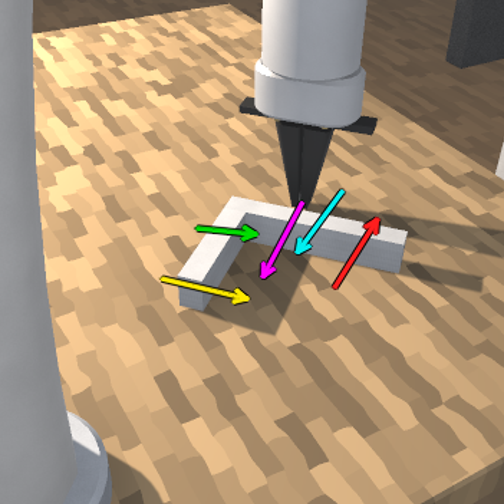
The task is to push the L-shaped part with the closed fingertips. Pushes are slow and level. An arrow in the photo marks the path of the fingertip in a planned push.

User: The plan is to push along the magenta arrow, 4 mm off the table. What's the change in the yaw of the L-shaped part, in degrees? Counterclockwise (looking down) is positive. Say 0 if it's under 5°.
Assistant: 0
